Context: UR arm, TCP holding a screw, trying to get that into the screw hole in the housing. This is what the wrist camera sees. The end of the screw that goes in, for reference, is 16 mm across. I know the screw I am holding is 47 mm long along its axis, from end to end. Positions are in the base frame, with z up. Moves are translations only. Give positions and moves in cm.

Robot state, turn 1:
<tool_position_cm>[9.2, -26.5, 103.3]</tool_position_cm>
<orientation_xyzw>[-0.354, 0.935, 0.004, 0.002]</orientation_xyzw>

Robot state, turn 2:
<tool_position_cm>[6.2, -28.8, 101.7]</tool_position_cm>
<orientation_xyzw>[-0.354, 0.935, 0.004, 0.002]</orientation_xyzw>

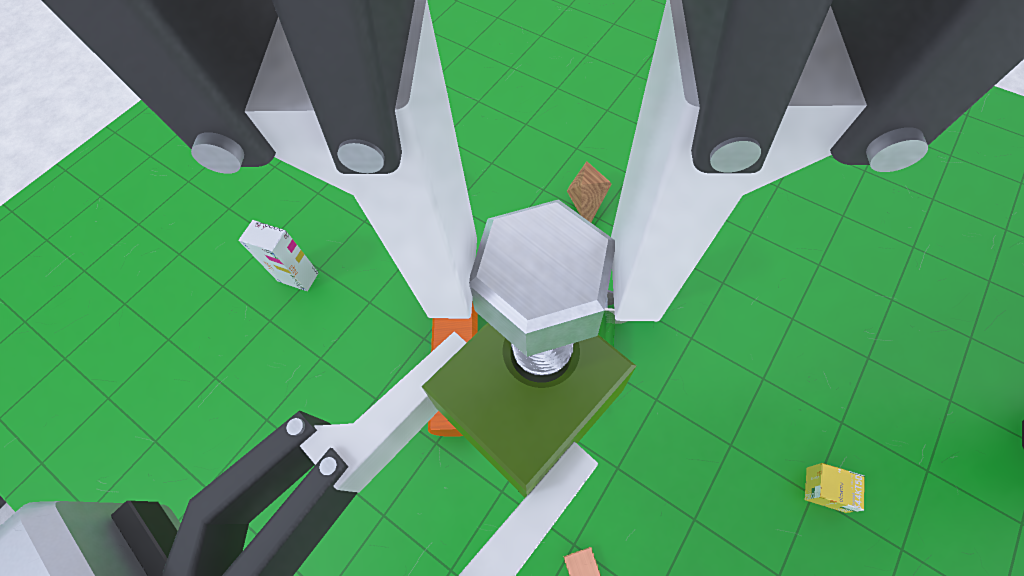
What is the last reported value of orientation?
[-0.354, 0.935, 0.004, 0.002]
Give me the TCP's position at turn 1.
[9.2, -26.5, 103.3]
